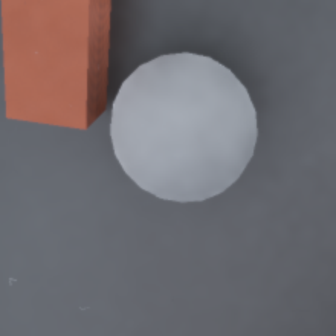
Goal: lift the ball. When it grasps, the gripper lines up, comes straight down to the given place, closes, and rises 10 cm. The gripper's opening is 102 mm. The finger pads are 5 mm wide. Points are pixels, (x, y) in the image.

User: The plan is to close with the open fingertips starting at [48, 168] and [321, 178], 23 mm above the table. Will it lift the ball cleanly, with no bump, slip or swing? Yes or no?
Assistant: No
